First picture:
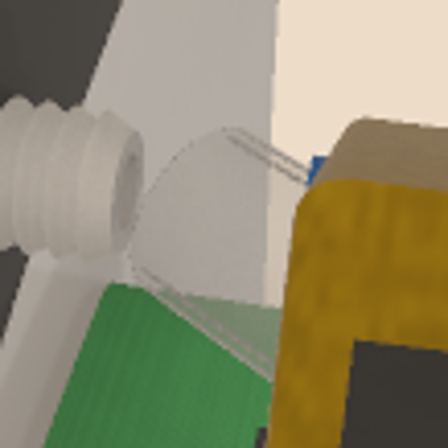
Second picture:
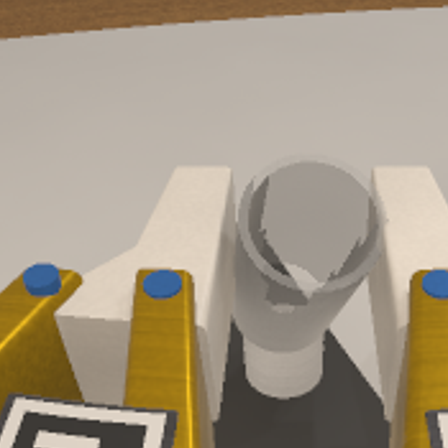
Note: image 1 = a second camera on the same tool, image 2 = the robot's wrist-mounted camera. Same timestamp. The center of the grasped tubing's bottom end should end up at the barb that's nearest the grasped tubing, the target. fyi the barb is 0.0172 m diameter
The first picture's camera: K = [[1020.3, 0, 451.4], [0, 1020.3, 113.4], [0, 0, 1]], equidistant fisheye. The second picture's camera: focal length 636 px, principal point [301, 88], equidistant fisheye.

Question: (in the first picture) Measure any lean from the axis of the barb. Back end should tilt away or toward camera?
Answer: away
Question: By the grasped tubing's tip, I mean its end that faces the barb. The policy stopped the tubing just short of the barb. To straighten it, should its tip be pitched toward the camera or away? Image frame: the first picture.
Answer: Its tip should be pitched toward the camera.
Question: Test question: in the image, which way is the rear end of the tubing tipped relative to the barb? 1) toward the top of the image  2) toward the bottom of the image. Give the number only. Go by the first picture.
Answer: 2
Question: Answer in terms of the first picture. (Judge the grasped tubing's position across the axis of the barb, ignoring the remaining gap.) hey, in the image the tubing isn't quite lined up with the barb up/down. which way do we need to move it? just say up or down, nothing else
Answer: up
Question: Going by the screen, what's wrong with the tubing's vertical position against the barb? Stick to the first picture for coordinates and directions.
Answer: It's low
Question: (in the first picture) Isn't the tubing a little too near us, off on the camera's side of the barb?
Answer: Yes
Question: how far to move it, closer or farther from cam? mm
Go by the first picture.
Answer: farther, 1.5 mm
